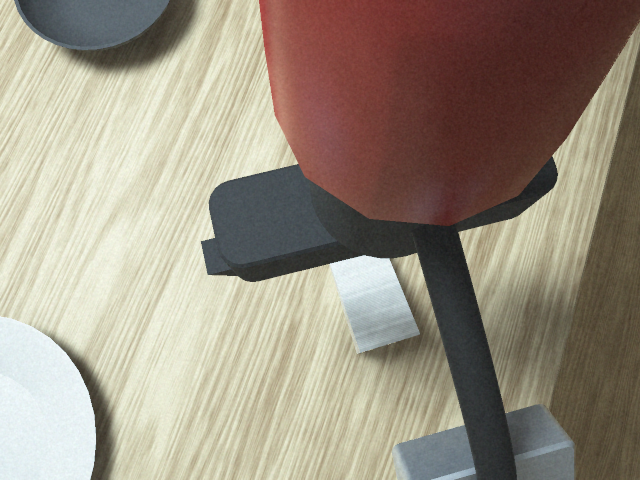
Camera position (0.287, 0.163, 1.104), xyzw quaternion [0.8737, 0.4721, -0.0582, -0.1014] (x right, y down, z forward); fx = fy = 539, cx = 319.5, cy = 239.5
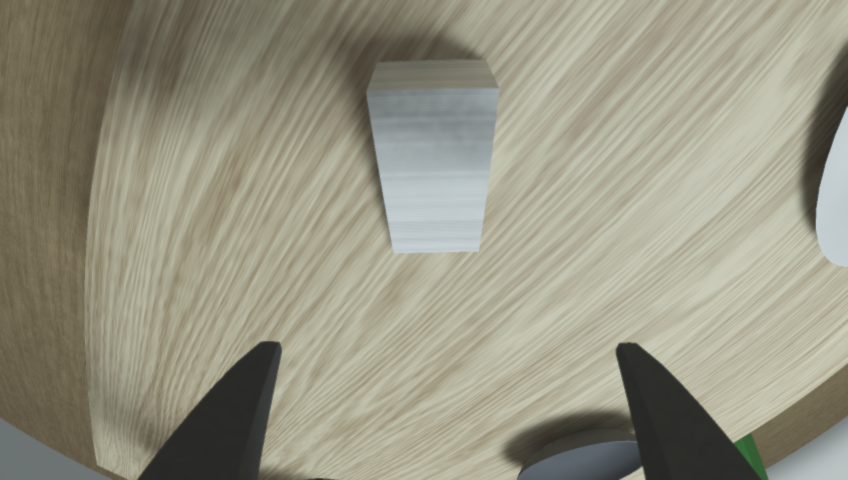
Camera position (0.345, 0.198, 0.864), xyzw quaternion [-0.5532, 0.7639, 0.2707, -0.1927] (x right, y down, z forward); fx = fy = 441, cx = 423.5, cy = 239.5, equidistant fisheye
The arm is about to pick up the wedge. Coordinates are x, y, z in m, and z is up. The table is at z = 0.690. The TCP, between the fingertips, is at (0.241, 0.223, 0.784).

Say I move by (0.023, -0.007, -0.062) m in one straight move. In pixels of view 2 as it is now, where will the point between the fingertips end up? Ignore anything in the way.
(448, 175)

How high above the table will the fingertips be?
0.032 m

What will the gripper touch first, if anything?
Nothing

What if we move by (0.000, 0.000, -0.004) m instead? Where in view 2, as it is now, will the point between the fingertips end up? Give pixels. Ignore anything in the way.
(452, 340)

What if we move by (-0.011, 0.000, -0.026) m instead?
(458, 309)

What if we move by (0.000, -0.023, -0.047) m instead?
(506, 234)

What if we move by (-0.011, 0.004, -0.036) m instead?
(448, 292)

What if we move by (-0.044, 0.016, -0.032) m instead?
(440, 355)

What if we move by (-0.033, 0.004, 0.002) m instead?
(466, 409)

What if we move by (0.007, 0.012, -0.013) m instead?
(407, 313)

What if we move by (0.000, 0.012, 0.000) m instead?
(416, 358)
